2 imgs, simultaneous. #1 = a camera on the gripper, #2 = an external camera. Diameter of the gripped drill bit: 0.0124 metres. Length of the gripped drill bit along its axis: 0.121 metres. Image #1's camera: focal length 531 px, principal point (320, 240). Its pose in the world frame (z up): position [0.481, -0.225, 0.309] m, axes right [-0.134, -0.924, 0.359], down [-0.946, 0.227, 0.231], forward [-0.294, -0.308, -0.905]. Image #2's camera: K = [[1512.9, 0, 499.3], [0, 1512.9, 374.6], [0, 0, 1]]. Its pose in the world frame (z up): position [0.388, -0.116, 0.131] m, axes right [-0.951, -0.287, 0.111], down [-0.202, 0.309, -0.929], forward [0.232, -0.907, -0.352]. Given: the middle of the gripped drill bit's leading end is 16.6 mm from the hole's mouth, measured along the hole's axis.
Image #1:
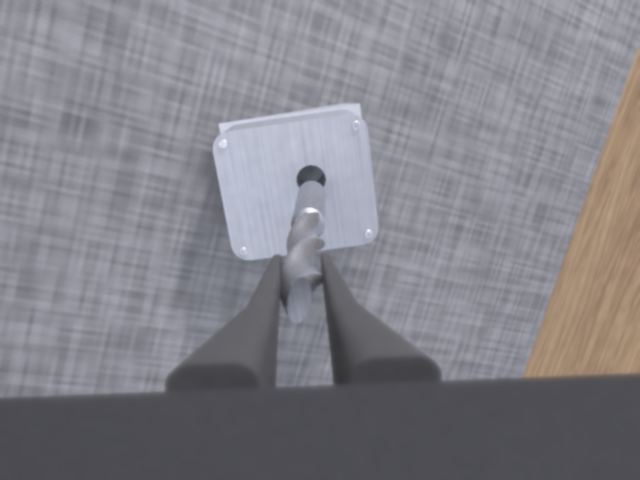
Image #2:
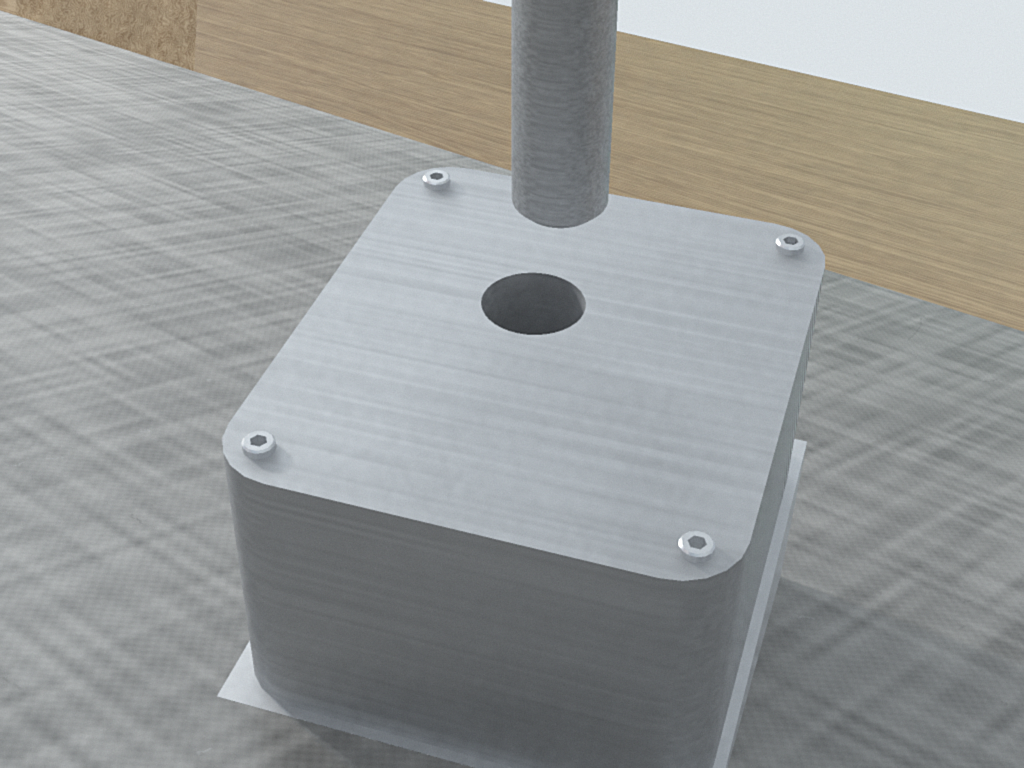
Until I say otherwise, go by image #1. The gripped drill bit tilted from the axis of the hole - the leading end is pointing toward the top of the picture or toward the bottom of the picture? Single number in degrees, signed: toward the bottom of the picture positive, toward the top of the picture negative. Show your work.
Leading end at (311, 193)
50 mm back along its center line: (308, 222)
If it were straight, that would be at (314, 222)
The difference has a component of 0.2 px toward the bottom of the picture
At about 2.64 px/mm, that's 0.2 / 2.64 = 0.1 mm
Its tail end leans asin(0.1 / 50) = 0° that way
Final answer: 0
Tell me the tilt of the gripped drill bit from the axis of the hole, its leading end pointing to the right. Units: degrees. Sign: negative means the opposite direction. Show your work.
Leading end at (311, 193)
50 mm back along its center line: (308, 222)
If it were straight, that would be at (314, 222)
The difference has a component of 5.7 px to the left
At about 2.73 px/mm, that's 5.7 / 2.73 = 2.1 mm
Its tail end leans asin(2.1 / 50) = 2° that way, so its leading end points to the right
Final answer: 2
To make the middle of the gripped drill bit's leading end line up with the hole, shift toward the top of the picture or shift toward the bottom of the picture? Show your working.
Leading end at (311, 193), hole at (311, 179)
Gap along the axis ≈ 16.6 mm
Pushed straight in, it lands at (311, 186)
Its miss has a component of 6.7 px toward the bottom of the picture
Scale that way ≈ 2.04 px/mm
Offset = 6.7 / 2.04 = 3.3 mm
Final answer: Up
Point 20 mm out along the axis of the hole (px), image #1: (311, 188)
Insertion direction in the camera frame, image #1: [-0.03, -0.29, 0.96]
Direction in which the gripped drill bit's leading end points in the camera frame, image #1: [0.01, -0.29, 0.96]
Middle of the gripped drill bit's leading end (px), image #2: (559, 205)
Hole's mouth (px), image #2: (533, 303)
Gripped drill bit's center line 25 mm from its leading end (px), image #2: (564, 30)
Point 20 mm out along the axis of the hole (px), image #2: (537, 176)
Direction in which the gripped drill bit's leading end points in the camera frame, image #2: [0.01, 0.75, 0.66]
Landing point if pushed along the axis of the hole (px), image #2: (555, 309)
